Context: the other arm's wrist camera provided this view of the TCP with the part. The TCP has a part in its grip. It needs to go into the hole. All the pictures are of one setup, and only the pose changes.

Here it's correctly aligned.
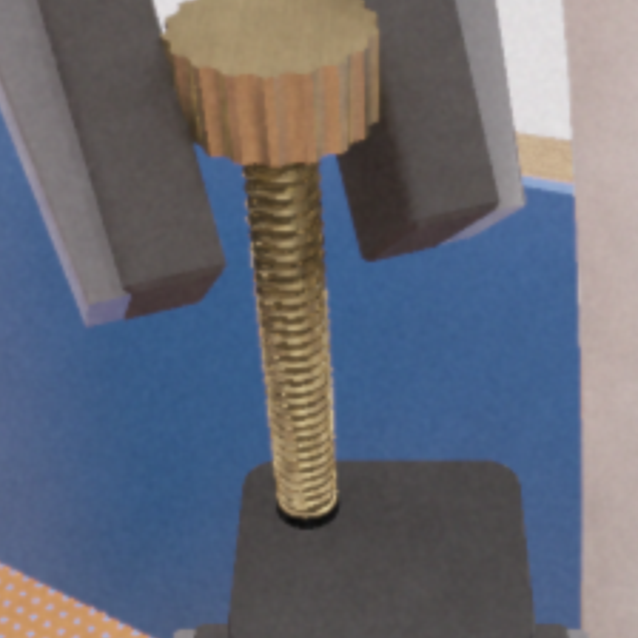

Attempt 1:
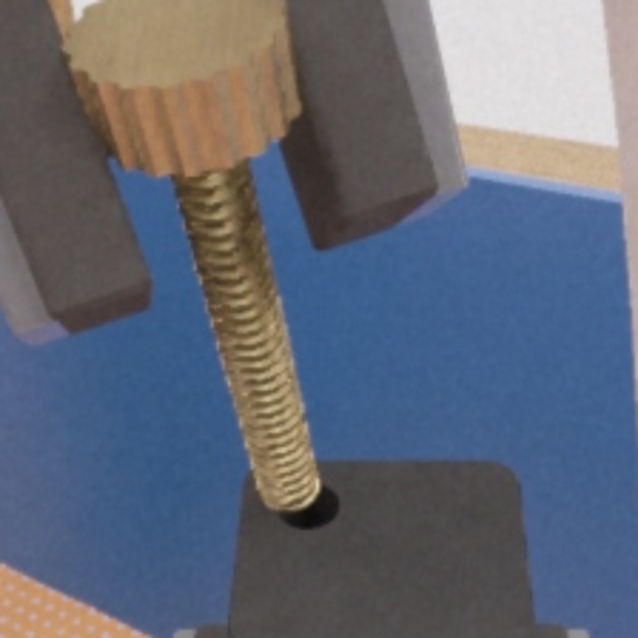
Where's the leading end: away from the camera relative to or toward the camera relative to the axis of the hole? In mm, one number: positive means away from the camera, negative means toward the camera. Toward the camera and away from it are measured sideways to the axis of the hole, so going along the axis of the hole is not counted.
-0.6

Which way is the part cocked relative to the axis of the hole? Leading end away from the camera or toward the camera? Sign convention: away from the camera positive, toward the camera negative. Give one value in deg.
3
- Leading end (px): (289, 490)
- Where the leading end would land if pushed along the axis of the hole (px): (292, 511)
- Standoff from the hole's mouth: 3.0 mm

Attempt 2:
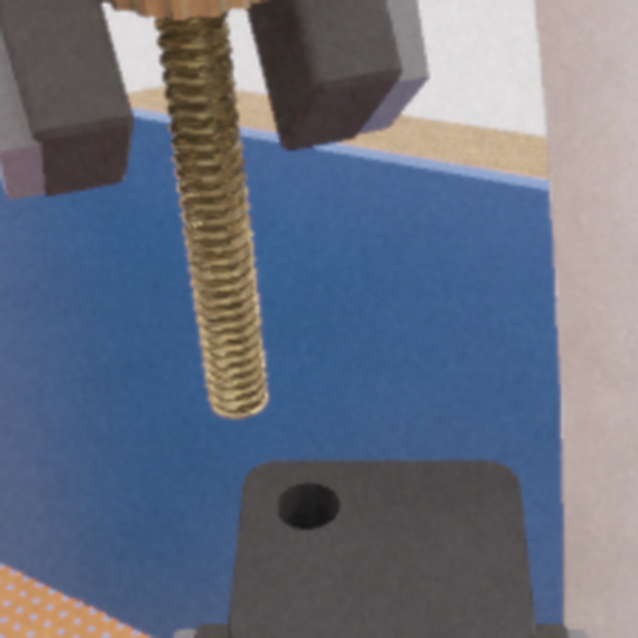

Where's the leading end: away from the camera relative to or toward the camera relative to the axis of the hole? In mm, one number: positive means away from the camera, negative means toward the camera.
10.3

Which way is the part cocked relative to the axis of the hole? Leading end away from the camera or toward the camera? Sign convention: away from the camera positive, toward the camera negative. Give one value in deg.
-2
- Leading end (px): (239, 401)
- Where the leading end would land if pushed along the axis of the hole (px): (244, 441)
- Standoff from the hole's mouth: 5.4 mm
